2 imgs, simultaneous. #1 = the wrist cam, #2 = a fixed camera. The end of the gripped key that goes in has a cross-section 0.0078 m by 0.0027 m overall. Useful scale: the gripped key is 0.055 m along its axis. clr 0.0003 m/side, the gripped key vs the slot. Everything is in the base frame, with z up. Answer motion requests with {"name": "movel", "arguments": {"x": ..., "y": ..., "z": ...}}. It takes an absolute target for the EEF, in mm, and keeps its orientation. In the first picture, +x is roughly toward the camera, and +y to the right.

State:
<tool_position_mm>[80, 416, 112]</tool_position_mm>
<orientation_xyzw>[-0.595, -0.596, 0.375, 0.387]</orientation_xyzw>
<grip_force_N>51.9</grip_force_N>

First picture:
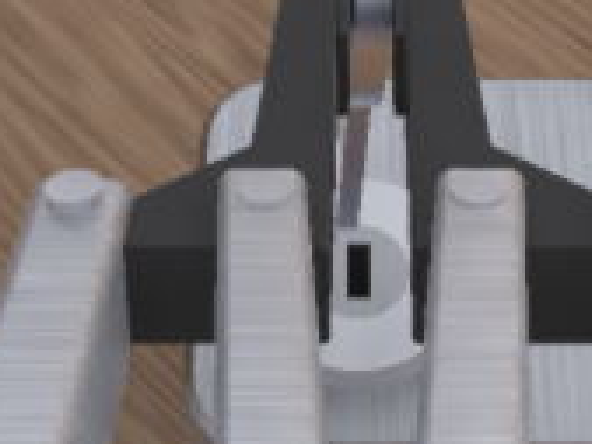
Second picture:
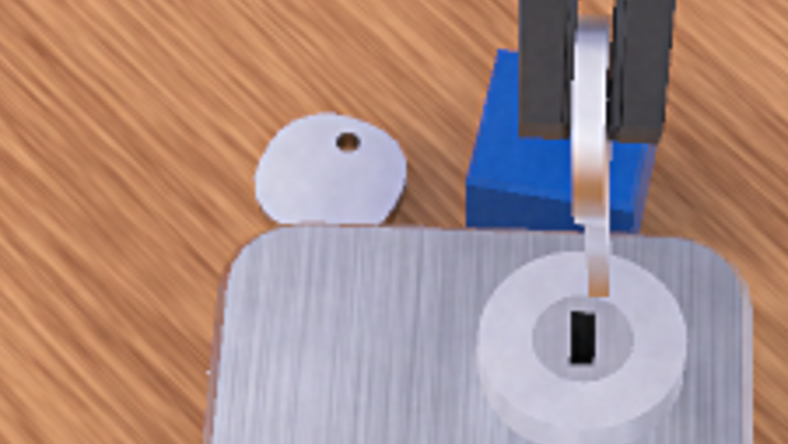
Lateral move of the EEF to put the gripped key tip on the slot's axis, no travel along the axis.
{"name": "movel", "arguments": {"x": 81, "y": 418, "z": 112}}
